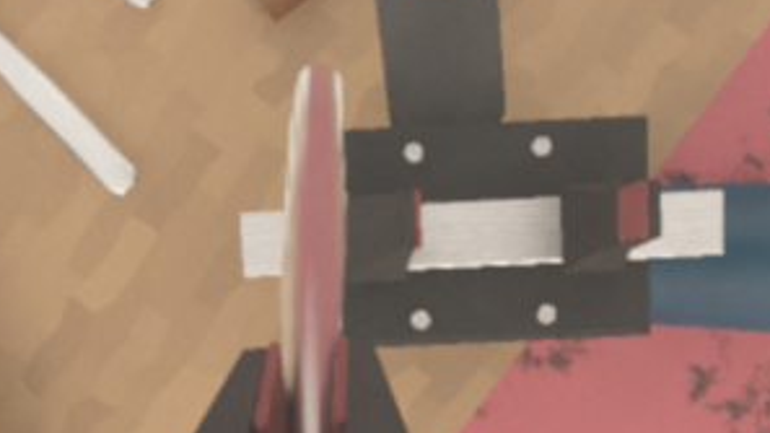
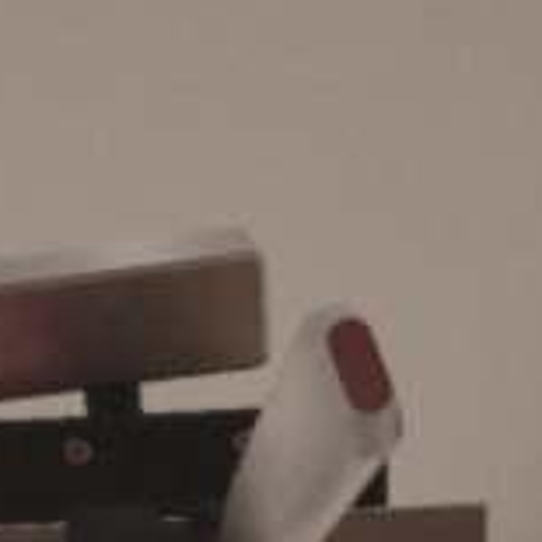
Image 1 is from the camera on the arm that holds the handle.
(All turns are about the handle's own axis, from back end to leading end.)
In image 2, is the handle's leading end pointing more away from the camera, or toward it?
Toward

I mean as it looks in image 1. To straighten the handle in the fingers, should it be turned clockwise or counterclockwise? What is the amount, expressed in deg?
16° counterclockwise
